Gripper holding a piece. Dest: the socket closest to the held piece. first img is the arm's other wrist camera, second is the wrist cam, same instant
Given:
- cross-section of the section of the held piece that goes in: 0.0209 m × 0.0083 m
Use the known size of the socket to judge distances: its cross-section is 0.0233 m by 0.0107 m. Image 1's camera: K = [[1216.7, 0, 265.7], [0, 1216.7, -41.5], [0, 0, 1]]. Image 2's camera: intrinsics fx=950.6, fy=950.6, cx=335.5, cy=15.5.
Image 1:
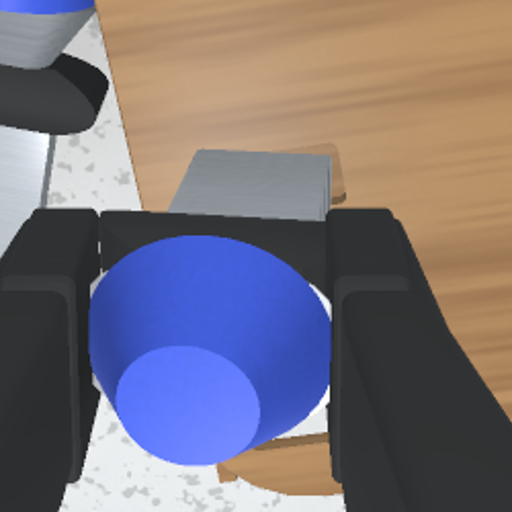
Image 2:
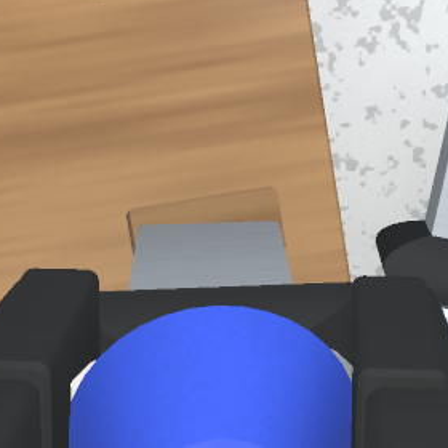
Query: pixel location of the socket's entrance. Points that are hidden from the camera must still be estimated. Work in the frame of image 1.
(268, 183)

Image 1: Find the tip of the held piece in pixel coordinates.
(264, 175)

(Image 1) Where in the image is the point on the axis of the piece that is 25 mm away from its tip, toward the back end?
(239, 250)

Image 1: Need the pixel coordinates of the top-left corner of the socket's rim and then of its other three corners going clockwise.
(189, 163), (336, 141), (347, 202), (202, 223)

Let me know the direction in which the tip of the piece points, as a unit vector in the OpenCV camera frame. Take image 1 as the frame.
[0.13, -0.23, 0.96]

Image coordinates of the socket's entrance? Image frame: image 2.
(206, 231)

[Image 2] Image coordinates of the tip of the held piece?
(209, 248)

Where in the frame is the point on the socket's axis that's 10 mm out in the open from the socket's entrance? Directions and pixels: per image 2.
(200, 252)

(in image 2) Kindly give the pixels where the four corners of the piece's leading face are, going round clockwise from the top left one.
(142, 224), (274, 221), (274, 270), (142, 275)

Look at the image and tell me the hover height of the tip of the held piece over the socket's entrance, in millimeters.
2

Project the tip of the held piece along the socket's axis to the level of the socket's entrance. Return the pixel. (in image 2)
(210, 244)

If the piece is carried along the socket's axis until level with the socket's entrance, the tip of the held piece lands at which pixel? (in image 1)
(264, 170)

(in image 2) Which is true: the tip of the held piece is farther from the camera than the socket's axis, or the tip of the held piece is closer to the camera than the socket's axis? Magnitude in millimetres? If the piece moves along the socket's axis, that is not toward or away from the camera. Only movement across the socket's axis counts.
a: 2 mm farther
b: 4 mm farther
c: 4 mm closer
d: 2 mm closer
a

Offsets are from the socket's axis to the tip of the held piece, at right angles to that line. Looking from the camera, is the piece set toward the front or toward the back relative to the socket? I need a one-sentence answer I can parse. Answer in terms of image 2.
It is set toward the back.

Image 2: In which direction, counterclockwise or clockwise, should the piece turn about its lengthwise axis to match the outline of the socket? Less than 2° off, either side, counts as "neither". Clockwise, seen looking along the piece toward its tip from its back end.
counterclockwise

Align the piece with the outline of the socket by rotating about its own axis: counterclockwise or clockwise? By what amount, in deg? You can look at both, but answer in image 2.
10° counterclockwise

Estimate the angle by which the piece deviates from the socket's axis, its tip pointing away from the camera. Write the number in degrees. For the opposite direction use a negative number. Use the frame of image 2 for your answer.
-2

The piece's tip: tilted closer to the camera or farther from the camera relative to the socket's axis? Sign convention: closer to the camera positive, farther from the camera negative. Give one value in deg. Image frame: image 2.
2

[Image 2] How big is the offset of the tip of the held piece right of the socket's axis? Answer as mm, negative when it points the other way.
1

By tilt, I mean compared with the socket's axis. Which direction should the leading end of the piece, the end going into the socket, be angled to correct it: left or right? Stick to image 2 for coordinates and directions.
right

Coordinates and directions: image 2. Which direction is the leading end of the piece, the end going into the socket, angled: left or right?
left

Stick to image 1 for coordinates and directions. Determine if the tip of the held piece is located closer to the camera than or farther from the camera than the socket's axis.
closer

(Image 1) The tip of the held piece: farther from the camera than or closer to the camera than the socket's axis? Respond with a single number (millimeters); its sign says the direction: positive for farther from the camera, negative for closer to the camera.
-2

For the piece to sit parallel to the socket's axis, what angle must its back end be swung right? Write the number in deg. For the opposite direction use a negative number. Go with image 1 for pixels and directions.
6
